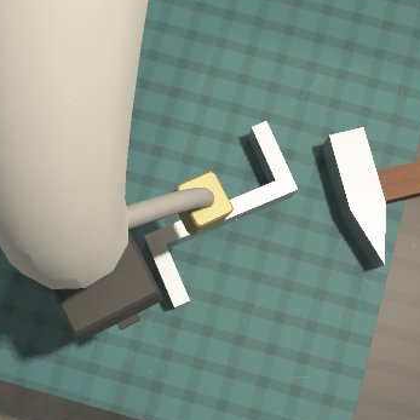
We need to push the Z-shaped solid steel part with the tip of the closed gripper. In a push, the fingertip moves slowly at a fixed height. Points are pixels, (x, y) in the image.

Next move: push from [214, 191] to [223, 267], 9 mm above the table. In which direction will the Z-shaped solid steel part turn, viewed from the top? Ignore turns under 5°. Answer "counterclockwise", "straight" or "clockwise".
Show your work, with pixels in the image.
In the image, it goes mostly down.
The center of mass is at [220, 215].
The push's line passes through the center of mass.
Pushing down, through the center of mass, slides it with almost no turn.
Answer: straight
